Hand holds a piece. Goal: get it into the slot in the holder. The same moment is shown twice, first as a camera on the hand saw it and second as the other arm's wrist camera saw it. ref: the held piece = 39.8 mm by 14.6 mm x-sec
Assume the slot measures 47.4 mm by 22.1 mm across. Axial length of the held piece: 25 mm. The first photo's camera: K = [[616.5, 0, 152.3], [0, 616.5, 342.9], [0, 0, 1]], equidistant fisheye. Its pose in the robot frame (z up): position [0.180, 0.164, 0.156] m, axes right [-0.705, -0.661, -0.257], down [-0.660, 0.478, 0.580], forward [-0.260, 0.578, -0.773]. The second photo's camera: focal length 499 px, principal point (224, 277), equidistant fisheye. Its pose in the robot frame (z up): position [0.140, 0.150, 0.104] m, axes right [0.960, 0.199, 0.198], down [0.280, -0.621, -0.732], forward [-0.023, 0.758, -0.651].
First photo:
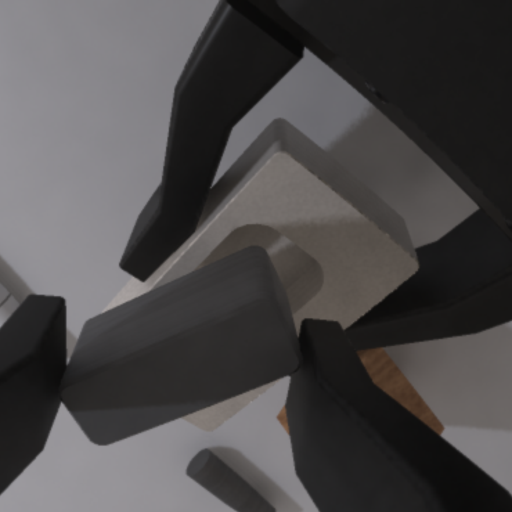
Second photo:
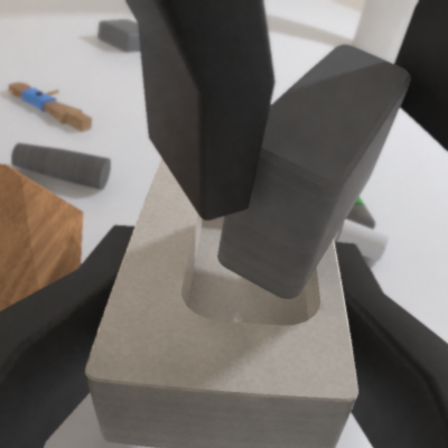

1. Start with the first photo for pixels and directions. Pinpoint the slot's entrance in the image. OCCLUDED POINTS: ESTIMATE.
(218, 317)
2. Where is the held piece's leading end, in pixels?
(183, 312)
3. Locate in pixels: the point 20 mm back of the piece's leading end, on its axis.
(178, 365)
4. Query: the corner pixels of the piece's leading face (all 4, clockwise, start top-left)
(83, 324), (259, 244), (286, 301), (115, 374)
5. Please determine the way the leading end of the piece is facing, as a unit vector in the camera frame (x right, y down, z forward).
[0.09, -0.49, 0.87]
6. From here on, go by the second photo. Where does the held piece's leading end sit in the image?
(303, 211)
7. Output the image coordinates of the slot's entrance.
(253, 232)
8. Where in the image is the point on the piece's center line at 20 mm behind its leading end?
(333, 121)
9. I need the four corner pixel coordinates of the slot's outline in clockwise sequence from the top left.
(206, 169), (304, 177), (323, 328), (176, 317)
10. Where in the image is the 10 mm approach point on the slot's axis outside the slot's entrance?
(258, 185)
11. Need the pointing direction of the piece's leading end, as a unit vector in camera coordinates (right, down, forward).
[-0.12, 0.59, 0.80]
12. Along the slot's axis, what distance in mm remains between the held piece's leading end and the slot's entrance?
5.6 mm
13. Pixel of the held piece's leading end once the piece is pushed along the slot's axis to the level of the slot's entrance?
(299, 237)
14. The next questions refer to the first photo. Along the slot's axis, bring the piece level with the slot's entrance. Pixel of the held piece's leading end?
(186, 295)
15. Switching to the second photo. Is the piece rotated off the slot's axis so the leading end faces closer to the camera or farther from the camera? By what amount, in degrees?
farther, 12.6°
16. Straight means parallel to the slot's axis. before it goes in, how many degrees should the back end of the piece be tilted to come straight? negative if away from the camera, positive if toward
-12.6°
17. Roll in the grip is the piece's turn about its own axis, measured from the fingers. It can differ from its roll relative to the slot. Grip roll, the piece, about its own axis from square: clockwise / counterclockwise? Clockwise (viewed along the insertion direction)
counterclockwise
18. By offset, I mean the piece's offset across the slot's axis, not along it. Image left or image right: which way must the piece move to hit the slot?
Image left
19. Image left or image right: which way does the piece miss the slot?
Image right
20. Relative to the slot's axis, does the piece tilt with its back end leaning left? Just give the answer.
no
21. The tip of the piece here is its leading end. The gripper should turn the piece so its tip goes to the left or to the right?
So the tip goes to the right.
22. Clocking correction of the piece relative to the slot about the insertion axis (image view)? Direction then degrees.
CCW 25.8 deg
